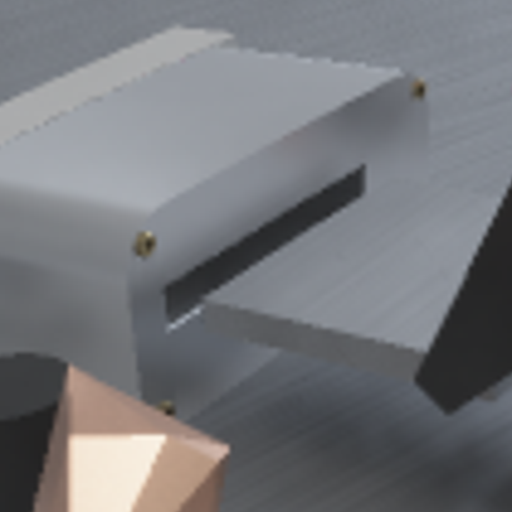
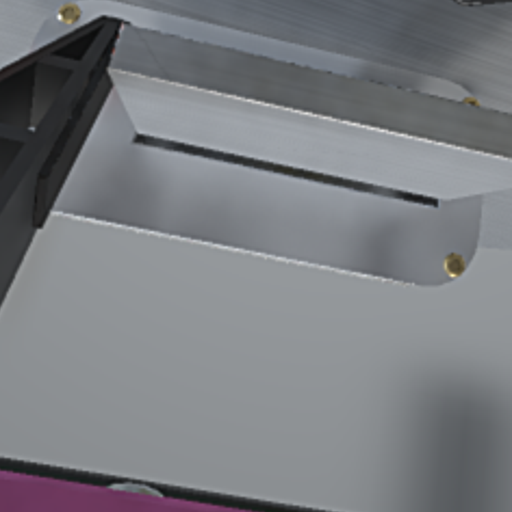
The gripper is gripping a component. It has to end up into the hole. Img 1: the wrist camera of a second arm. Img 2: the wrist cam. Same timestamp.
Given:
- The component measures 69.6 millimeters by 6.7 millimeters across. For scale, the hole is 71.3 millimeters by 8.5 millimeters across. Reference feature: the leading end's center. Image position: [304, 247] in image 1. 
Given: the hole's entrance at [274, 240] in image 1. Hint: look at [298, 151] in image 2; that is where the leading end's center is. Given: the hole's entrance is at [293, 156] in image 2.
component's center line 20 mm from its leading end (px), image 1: [390, 265]
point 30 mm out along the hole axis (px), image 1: [401, 266]
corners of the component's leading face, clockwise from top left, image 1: [200, 299], [392, 176], [393, 205], [203, 331]
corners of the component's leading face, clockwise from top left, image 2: [147, 101], [449, 169], [446, 200], [137, 133]
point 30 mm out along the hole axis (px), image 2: [313, 138]
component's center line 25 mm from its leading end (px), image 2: [316, 135]
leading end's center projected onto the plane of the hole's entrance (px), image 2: [294, 155]
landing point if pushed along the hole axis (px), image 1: [273, 241]
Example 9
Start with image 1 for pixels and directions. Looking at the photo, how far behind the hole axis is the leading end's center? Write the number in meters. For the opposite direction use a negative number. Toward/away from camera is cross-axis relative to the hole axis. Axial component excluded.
0.0000
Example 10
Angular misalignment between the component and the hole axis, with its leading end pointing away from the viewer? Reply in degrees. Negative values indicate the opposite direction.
0
